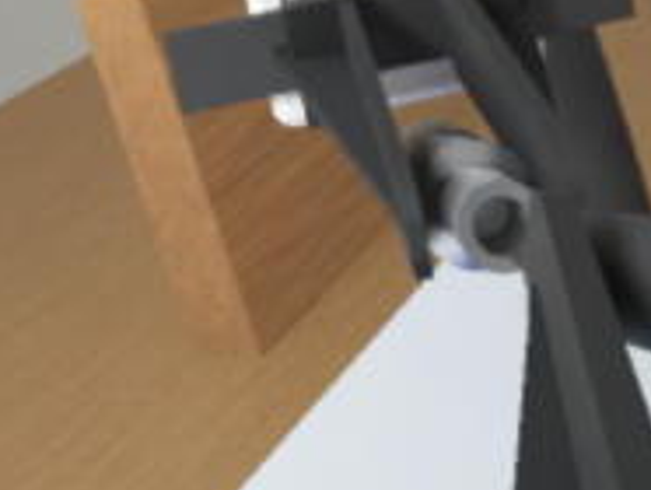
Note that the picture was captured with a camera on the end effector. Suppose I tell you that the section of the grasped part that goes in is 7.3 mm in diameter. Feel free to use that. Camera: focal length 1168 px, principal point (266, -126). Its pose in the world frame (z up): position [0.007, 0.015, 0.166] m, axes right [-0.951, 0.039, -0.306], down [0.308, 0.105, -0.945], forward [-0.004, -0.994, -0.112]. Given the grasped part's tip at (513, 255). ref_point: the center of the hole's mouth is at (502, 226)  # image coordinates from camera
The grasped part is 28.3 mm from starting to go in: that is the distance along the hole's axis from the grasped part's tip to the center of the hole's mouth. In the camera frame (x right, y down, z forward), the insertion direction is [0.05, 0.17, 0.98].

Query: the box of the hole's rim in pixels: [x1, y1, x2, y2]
[472, 196, 532, 257]

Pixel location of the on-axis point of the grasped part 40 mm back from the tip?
(624, 276)

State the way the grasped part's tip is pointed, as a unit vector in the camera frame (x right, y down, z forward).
[-0.07, 0.26, 0.96]

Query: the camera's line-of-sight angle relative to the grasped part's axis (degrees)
15 degrees

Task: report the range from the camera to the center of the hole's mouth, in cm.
19.2 cm

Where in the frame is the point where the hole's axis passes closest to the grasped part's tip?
(535, 255)

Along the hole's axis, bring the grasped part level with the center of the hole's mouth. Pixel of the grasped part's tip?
(484, 227)

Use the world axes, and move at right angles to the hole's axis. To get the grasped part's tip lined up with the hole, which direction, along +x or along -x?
-x

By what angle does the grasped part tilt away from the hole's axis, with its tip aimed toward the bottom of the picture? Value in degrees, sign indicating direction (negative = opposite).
6

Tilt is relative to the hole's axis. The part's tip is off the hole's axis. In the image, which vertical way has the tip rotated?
Down

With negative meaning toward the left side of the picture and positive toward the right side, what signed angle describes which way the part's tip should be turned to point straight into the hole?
+7°

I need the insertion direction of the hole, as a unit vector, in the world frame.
[0.00, -0.96, -0.28]

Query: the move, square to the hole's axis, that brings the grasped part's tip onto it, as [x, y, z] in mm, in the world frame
[-2.6, 0.2, -0.7]

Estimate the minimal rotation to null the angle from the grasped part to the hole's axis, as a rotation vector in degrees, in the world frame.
[-3, 2, -8]

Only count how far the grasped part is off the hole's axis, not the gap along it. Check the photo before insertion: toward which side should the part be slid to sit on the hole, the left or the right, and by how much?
The right, 3 mm

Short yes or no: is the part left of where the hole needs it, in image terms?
Yes
